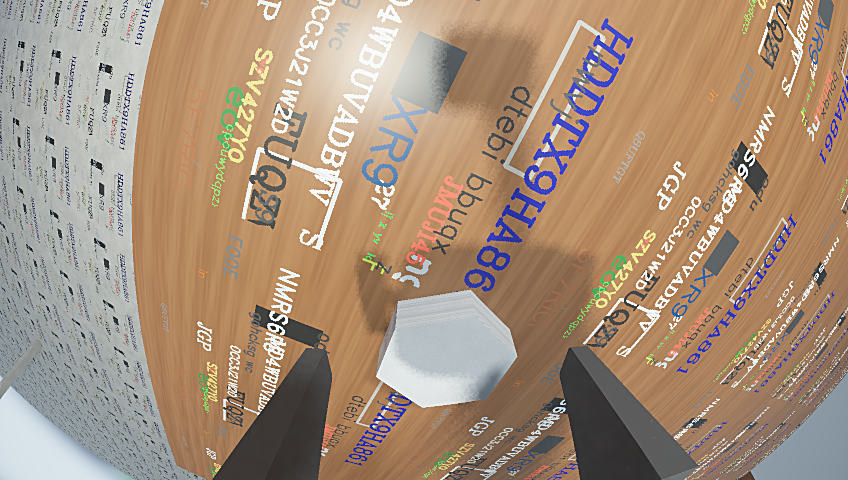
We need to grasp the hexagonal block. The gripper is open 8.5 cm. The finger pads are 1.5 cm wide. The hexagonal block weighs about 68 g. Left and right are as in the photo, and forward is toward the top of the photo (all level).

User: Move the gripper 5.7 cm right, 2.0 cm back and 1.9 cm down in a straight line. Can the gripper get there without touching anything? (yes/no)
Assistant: yes
